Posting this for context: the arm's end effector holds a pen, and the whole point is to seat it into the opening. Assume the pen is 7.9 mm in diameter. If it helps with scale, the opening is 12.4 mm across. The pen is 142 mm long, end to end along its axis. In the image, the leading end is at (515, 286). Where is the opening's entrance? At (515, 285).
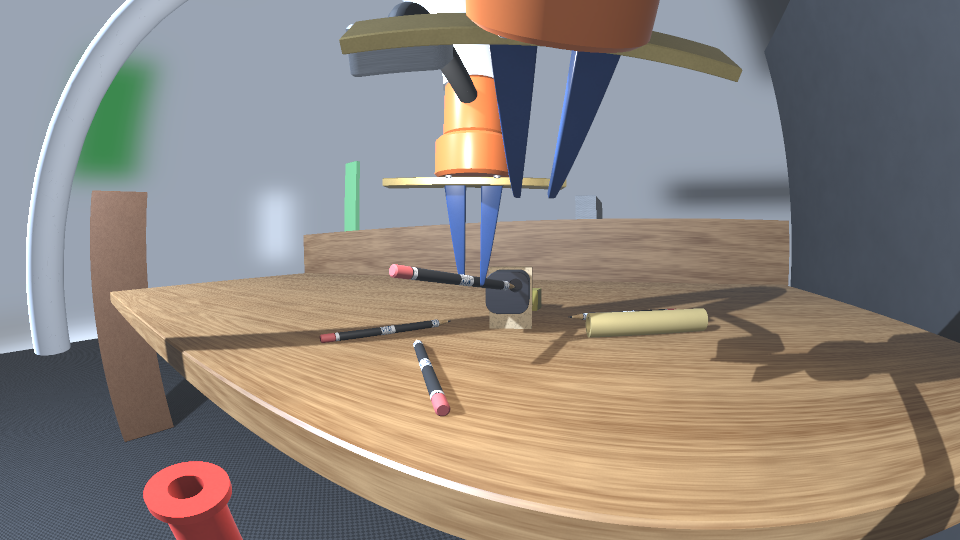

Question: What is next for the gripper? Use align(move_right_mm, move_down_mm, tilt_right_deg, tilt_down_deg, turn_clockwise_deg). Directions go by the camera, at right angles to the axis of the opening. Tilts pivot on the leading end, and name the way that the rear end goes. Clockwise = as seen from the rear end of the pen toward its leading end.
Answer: align(-0.1, -1.3, 26, 9, 0)
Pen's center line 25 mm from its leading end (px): (500, 285)
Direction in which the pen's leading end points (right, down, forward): [0.58, 0.10, 0.80]

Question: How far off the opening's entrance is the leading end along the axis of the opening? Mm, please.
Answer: Unclear when looking along the axis: about 0 to 10 mm. A side view would settle it.
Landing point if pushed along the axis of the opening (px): (515, 286)
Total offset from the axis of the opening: 1.3 mm
